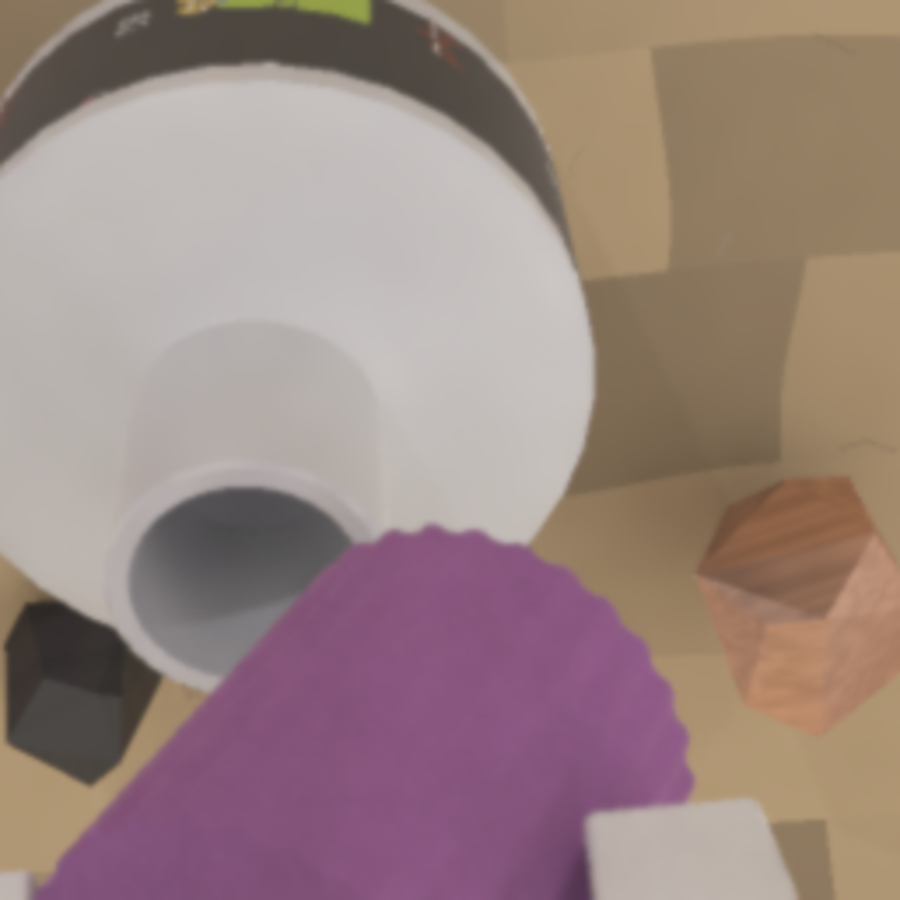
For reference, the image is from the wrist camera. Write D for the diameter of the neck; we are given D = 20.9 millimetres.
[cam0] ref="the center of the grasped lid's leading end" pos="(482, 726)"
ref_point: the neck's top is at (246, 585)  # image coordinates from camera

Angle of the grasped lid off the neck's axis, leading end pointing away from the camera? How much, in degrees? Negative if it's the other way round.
+7.3
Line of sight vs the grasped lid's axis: 41.1°
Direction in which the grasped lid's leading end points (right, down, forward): [0.45, -0.23, 0.86]
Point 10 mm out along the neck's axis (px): (241, 682)
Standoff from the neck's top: 14 mm
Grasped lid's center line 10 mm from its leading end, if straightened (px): (494, 845)
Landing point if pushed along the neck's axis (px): (468, 583)
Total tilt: 27.6°
